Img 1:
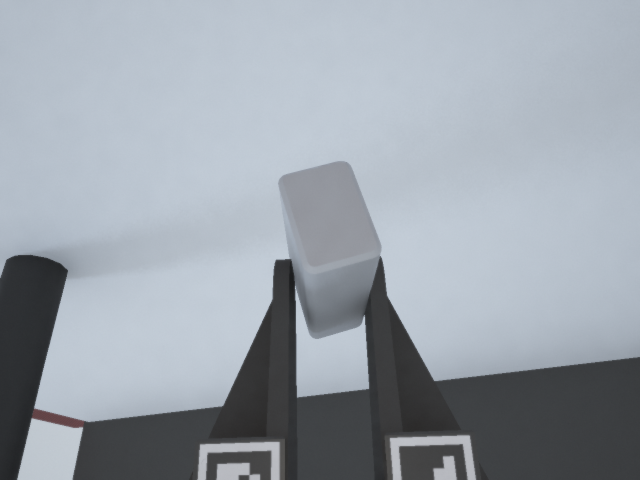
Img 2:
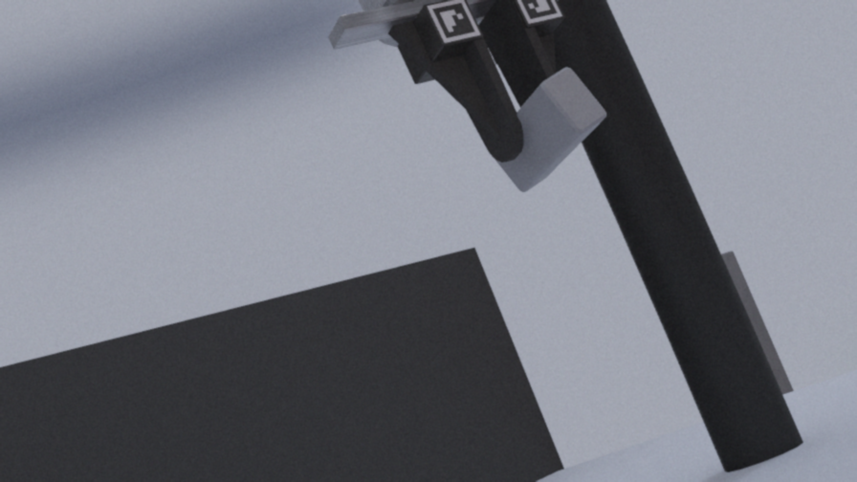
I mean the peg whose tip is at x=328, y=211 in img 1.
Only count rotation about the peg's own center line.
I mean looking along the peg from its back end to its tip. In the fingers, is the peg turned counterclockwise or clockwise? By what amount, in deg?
15.0° clockwise
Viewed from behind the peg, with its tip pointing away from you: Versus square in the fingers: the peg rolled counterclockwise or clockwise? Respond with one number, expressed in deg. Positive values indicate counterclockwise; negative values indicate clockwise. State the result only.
-15.0
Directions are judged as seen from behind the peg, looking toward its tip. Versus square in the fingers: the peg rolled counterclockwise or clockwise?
Clockwise
